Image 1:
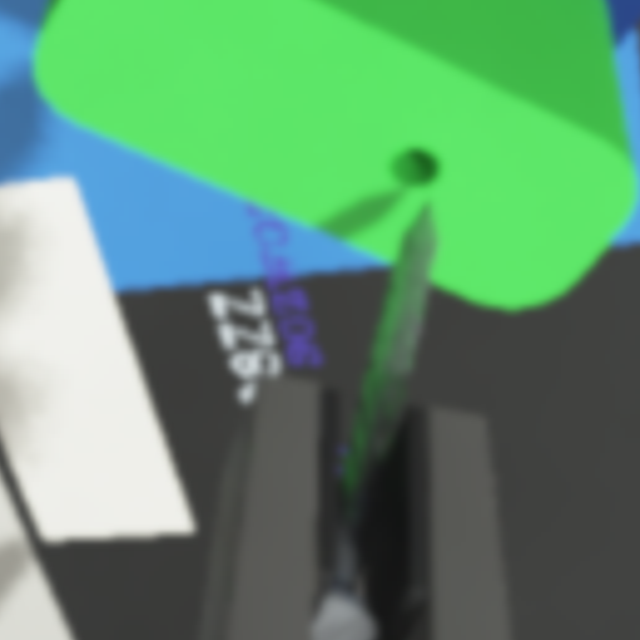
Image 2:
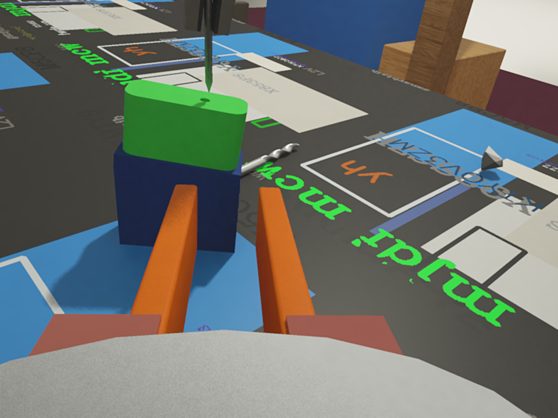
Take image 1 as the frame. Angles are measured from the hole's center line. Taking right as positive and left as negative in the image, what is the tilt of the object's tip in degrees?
11°
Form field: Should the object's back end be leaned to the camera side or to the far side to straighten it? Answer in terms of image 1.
The back end should be leaned 4° to the camera side.
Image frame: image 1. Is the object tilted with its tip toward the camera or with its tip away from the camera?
It's tilted 4° with its tip toward the camera.
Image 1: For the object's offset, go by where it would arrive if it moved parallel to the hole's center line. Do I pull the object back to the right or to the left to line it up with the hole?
left
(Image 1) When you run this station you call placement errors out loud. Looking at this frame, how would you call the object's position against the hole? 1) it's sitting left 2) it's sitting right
2
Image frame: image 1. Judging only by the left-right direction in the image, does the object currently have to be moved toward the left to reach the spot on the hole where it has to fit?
Yes
